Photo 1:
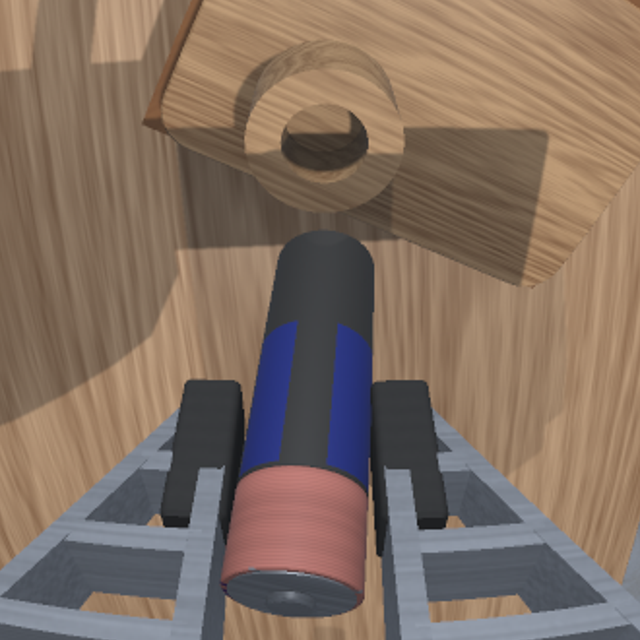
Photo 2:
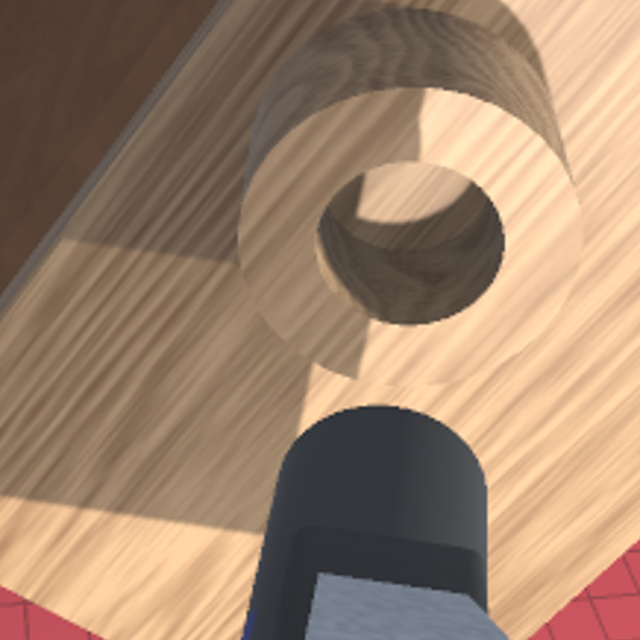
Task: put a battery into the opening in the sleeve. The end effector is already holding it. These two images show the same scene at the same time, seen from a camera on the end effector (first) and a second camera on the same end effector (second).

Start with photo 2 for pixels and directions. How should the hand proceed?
Swing the battery's tail end 4 degrees right and 5 degrees away from the camera, pivoting on its tip. Move the battery 2.8 mm right. Then guide it straight in.
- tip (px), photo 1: (326, 266)
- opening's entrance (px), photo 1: (324, 144)
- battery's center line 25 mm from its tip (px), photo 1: (312, 402)
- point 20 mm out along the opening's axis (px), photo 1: (325, 197)
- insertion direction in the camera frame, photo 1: [0.00, -0.52, 0.85]
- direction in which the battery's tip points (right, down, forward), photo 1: [0.08, -0.60, 0.80]
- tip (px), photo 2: (382, 492)
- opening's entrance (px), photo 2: (410, 246)
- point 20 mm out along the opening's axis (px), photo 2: (416, 374)
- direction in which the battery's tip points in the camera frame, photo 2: [0.07, -0.44, 0.89]
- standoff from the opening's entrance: 35.1 mm
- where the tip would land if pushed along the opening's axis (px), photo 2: (378, 239)
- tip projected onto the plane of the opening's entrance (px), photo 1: (324, 158)
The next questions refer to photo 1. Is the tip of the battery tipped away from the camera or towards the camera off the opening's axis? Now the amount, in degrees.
5 degrees towards
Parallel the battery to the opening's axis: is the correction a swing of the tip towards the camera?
no
